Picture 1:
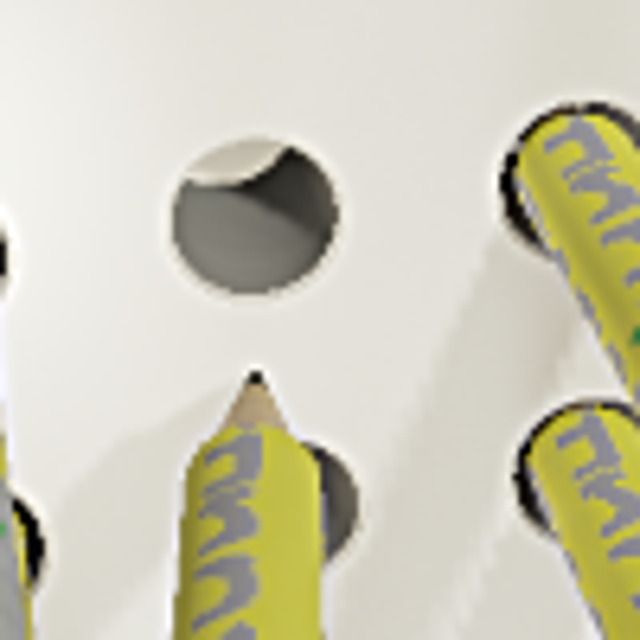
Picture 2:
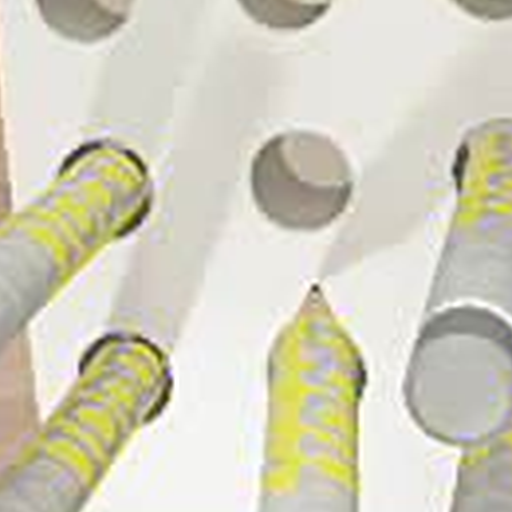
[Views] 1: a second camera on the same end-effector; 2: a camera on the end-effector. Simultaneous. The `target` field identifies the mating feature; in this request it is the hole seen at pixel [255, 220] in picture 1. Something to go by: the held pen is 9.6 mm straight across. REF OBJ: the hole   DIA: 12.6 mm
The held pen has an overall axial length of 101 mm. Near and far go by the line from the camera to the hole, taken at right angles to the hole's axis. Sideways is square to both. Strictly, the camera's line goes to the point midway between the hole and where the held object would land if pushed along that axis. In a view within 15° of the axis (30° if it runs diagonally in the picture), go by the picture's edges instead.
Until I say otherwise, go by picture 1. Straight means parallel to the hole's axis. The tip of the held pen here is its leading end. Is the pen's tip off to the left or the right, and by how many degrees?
The right, 6.3°
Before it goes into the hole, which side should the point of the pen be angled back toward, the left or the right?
It should be angled back toward the left.
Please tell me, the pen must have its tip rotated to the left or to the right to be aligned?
To the left.
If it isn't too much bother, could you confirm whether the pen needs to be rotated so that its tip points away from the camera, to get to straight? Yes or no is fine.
No
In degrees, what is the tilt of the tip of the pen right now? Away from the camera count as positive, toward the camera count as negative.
+5.9°
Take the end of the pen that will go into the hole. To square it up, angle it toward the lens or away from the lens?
Toward the lens
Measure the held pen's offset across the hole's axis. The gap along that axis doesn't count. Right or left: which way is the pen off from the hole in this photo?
It's off to the left.
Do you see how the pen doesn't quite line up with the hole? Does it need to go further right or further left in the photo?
It needs to go further right.
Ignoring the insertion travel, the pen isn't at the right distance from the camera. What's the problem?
It's too far from the camera.
